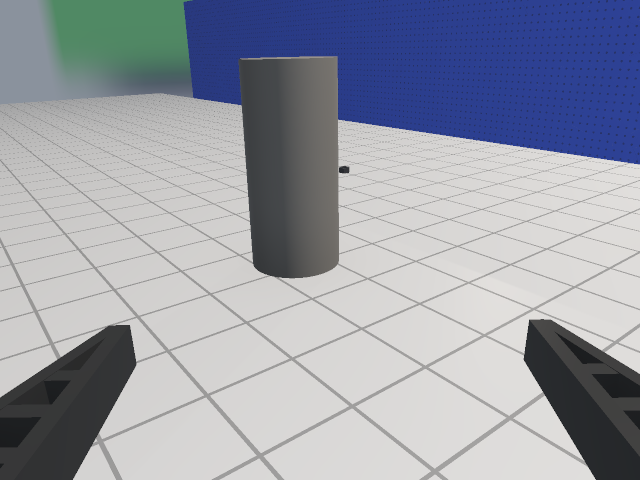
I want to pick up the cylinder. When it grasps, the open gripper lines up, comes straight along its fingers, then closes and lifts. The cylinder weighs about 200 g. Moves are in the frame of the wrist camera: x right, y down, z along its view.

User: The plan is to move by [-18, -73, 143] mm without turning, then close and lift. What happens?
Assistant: It slips out as the fingers close.
